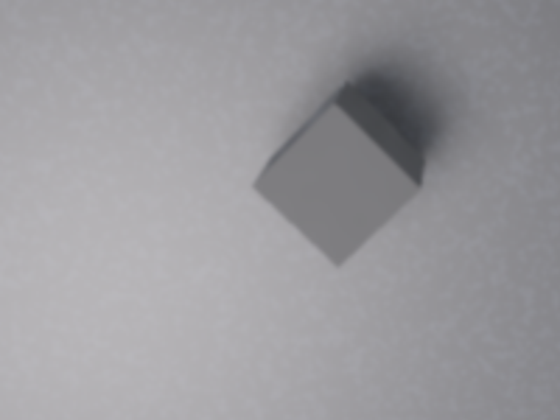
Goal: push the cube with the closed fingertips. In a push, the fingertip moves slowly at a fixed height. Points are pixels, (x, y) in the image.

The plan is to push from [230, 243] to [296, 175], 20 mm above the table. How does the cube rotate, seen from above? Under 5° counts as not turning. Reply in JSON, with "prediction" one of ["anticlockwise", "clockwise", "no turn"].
{"prediction": "clockwise"}
